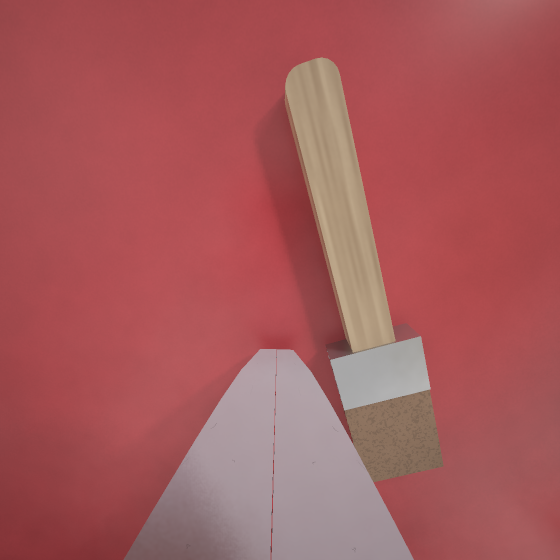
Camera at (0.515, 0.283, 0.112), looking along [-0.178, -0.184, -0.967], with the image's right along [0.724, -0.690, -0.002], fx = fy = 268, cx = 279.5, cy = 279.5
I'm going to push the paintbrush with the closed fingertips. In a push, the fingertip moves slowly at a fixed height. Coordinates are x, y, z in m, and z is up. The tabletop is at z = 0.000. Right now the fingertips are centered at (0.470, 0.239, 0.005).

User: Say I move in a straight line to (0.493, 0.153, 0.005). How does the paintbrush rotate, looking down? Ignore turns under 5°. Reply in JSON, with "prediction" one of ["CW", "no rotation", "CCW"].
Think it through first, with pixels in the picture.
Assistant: The push goes from (276, 356) to (431, 441).
In the picture, it goes mostly right.
The center of mass is at (368, 334).
The push's line passes below the center of mass.
Pushing right, below the center of mass, turns it counterclockwise.
Answer: {"prediction": "CCW"}

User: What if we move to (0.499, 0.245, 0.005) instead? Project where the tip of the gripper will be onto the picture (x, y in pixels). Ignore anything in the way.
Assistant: (313, 304)
